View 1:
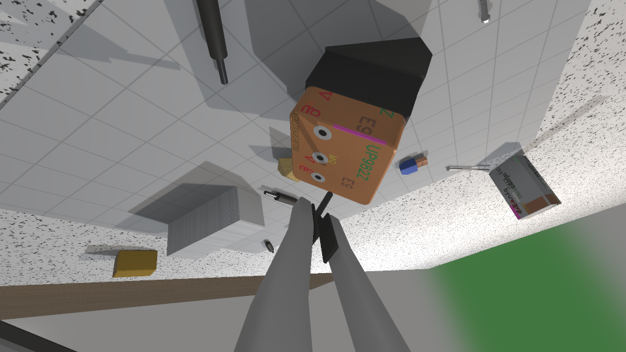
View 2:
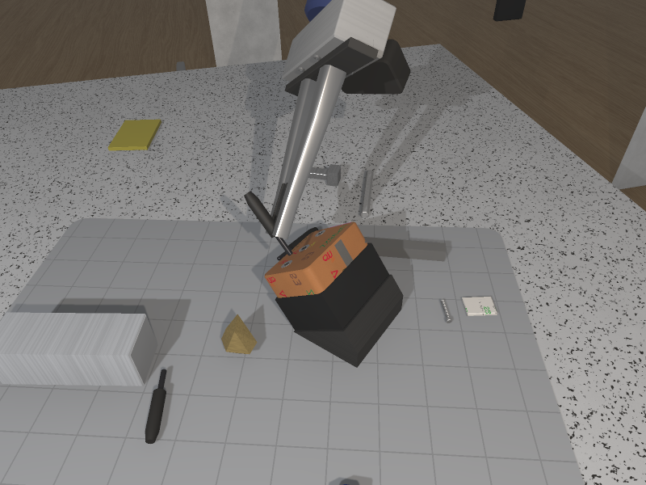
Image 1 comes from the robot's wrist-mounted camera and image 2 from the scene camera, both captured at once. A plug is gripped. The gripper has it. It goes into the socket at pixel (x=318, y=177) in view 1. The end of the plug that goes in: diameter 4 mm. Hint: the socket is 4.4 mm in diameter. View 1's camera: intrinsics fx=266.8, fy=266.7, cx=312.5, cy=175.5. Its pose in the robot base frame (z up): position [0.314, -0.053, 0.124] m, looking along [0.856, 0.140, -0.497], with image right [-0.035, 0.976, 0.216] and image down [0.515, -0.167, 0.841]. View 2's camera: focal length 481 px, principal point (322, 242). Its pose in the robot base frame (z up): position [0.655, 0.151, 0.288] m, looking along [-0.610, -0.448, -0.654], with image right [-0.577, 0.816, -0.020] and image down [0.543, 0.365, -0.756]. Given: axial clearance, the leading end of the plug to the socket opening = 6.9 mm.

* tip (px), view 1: (330, 192)
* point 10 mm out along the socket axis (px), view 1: (311, 190)
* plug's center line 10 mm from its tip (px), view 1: (322, 205)
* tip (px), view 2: (290, 254)
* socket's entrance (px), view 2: (286, 263)
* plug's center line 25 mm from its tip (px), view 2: (271, 226)
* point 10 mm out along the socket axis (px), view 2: (279, 253)
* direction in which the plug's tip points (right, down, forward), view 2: [0.56, 0.81, 0.18]
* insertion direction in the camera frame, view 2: [0.49, 0.83, 0.27]
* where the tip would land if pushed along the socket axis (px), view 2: (295, 262)
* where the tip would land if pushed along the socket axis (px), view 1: (334, 183)
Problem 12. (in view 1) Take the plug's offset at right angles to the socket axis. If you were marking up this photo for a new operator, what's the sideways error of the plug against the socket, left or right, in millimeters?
Right, 11 mm
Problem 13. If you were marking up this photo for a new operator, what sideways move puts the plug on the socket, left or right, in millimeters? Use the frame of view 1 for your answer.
Left, 11 mm
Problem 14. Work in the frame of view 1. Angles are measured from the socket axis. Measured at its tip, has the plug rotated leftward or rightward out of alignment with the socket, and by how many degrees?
Rightward, 7°
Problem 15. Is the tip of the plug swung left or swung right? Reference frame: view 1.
It's swung right.
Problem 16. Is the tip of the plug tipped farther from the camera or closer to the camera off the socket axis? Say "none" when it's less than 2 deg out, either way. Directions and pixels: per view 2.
closer
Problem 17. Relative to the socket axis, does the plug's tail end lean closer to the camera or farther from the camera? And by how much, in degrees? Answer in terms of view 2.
6 deg farther
